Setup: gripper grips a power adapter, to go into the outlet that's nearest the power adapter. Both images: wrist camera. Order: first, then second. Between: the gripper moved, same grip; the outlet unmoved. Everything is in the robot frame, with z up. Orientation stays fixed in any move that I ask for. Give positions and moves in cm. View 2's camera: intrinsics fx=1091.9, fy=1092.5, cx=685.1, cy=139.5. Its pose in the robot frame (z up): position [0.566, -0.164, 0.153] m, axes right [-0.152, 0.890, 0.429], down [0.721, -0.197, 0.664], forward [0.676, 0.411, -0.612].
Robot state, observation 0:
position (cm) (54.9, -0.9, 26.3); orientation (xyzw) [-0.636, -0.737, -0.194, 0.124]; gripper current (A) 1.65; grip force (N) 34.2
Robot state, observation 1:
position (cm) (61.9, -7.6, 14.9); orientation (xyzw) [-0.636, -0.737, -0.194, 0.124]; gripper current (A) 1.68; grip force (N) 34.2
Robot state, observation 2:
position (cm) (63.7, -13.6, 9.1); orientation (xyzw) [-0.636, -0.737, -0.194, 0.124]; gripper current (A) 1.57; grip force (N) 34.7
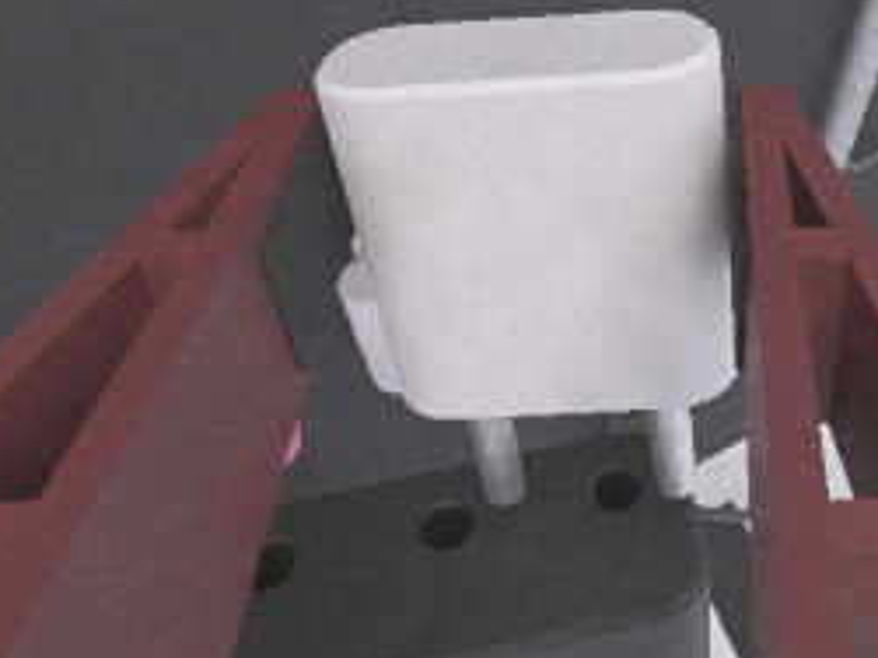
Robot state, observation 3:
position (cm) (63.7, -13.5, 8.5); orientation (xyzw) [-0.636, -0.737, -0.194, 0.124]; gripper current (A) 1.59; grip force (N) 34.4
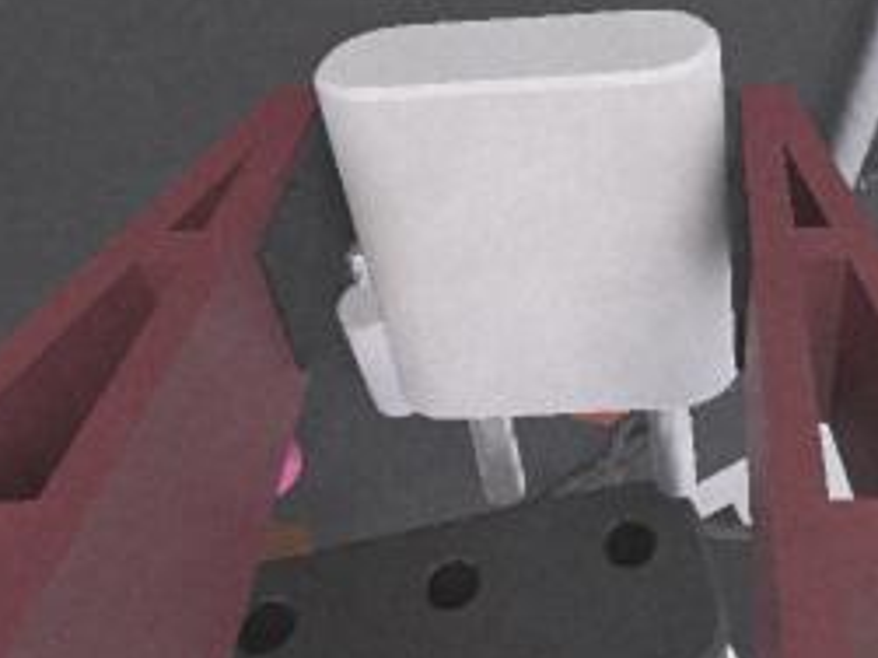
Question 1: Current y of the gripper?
-13.5
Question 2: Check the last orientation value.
[-0.636, -0.737, -0.194, 0.124]
